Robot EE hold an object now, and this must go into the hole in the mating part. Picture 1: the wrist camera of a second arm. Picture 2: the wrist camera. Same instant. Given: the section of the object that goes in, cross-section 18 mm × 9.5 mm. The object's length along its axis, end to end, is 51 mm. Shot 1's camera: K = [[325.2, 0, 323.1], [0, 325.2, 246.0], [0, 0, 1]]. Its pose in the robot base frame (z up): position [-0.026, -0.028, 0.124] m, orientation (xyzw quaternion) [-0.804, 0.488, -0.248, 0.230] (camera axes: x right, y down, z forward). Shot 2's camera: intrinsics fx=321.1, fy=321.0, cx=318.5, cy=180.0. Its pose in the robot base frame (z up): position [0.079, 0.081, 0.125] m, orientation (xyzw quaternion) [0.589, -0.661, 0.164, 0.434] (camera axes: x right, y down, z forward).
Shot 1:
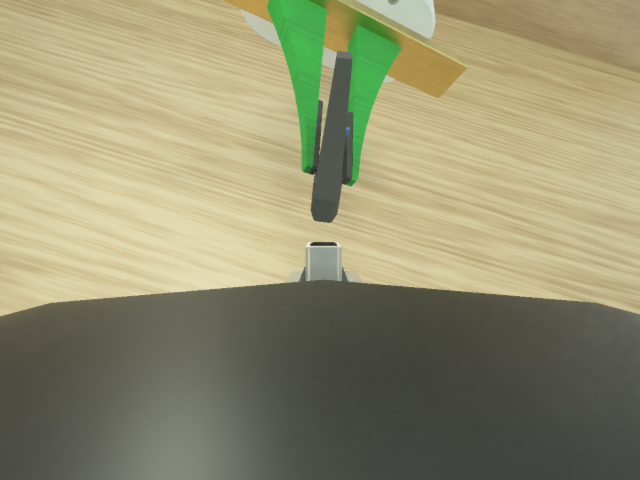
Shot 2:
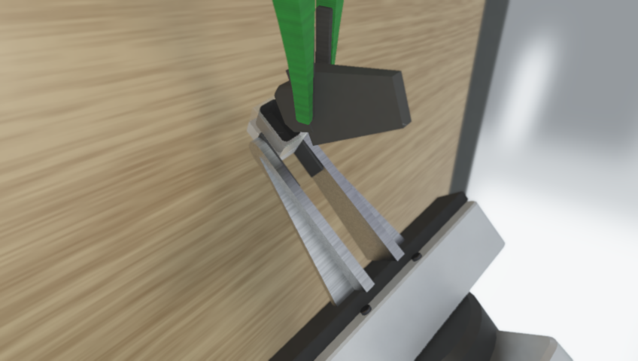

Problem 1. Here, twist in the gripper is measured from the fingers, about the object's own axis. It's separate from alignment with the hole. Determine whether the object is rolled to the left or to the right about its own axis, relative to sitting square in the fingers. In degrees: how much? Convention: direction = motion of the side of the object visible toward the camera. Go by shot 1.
left, 12 degrees
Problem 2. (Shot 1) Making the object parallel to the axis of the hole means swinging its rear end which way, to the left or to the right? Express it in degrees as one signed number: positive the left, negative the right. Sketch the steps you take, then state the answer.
Tip at (323, 212)
50 mm back along its center line: (343, 60)
If it were straight, that would be at (323, 72)
The difference has a component of 17.8 px to the right
At about 3.13 px/mm, that's 17.8 / 3.13 = 5.7 mm
Its rear end leans asin(5.7 / 50) = 7° that way, so its tip points to the left
So: +7
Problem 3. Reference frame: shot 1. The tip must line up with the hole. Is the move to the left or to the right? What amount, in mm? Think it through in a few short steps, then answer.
Tip at (323, 212), hole at (323, 243)
Gap along the axis ≈ 11.8 mm
Pushed straight in, it lands at (323, 243)
Its miss has a component of 0.0 px to the left
Scale that way ≈ 2.66 px/mm
Offset = 0.0 / 2.66 = 0.0 mm
So: 0.0 mm
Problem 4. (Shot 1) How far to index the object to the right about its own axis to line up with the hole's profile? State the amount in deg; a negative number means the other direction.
+1
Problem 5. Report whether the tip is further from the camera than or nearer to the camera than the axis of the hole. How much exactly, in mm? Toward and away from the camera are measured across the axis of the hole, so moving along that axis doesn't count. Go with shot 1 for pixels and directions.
0.0 mm
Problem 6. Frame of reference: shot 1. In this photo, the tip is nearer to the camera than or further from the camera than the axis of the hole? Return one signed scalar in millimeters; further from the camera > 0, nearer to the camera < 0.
0.0
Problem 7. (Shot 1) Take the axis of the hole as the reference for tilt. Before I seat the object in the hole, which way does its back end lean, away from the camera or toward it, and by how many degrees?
Toward the camera, by 32 degrees.
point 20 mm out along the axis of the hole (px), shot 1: (323, 190)
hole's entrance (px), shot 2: (280, 120)
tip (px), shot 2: (286, 106)
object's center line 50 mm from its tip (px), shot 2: (397, 100)
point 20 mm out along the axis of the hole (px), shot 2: (291, 95)
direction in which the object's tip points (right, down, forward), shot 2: [-0.66, -0.14, 0.74]
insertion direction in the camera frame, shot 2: [-0.31, 0.26, 0.91]
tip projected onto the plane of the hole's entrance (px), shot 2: (280, 120)
